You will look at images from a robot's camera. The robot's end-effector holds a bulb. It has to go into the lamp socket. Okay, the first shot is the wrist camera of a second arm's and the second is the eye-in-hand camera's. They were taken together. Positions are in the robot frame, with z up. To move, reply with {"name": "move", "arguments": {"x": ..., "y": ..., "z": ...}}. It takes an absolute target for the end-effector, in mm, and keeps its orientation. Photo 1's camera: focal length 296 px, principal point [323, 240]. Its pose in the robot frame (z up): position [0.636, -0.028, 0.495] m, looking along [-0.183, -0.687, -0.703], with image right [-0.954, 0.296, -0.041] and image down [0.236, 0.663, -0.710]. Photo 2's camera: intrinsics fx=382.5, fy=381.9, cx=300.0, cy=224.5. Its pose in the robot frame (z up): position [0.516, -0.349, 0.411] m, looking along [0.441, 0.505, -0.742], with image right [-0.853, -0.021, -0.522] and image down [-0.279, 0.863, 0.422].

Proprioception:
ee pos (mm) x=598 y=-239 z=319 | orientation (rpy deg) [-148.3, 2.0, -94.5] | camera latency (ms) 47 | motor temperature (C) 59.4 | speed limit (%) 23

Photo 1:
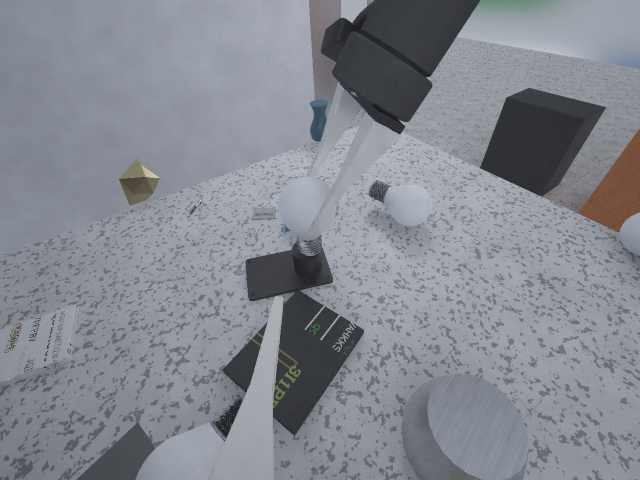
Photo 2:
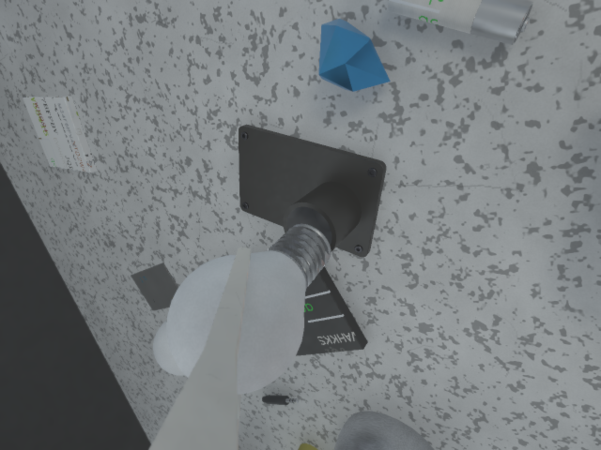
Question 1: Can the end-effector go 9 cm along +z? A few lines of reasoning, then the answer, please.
Now at x=598 y=-239 z=319
Move by x=0 y=0 z=90
x: 598 + 0 = 598
y: -239 + 0 = -239
z: 319 + 90 = 409
So: {"name": "move", "arguments": {"x": 598, "y": -239, "z": 409}}

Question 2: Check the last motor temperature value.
59.4 C
